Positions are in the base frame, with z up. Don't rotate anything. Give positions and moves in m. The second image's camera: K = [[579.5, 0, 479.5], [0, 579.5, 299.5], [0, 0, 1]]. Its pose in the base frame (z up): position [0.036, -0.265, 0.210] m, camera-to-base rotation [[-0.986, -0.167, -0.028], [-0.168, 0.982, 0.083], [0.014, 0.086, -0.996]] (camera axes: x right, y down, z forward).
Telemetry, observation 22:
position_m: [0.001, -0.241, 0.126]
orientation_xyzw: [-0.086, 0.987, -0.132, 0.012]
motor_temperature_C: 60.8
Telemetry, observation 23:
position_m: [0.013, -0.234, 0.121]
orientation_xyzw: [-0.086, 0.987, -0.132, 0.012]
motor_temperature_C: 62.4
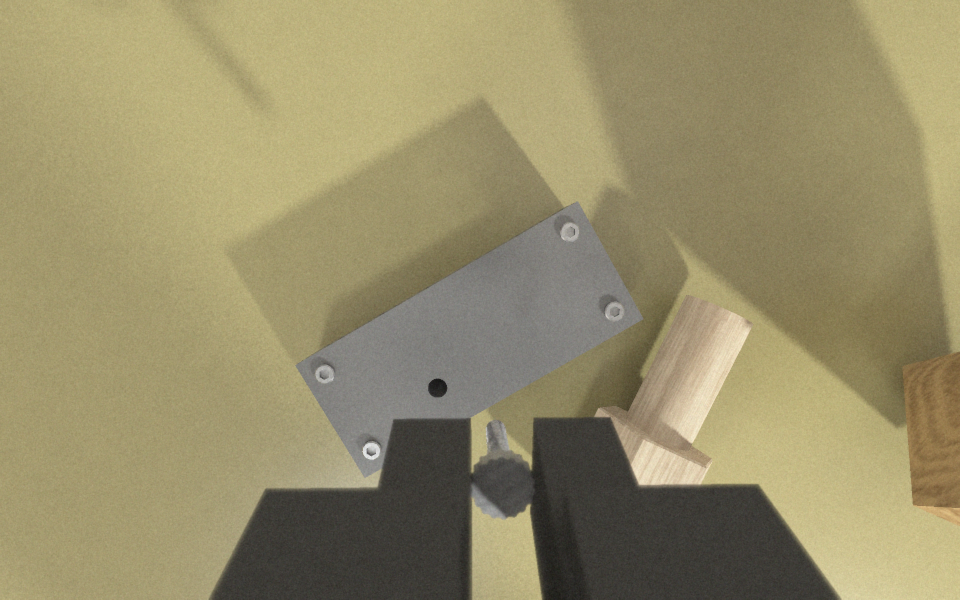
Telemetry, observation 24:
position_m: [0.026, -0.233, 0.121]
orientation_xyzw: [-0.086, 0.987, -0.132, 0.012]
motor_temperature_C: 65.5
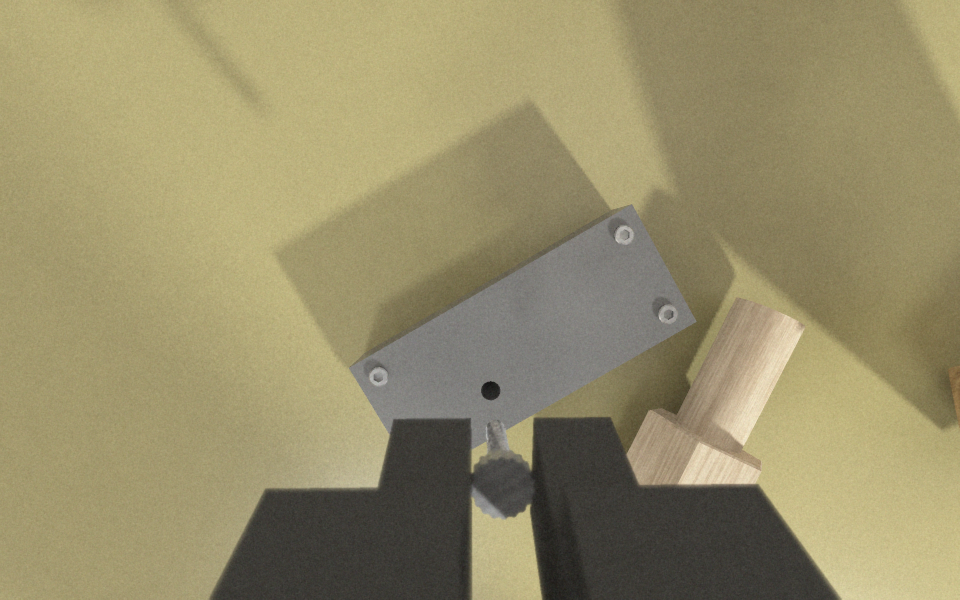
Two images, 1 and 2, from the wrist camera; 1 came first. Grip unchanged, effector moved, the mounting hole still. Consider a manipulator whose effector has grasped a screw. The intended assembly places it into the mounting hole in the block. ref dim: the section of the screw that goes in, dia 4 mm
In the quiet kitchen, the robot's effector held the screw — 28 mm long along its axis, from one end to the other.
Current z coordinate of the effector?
0.121

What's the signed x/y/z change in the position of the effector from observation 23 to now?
[0.013, 0.001, 0.000]

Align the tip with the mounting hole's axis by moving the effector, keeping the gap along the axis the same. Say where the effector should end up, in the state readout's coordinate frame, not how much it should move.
[0.026, -0.233, 0.121]

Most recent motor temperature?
65.5 C
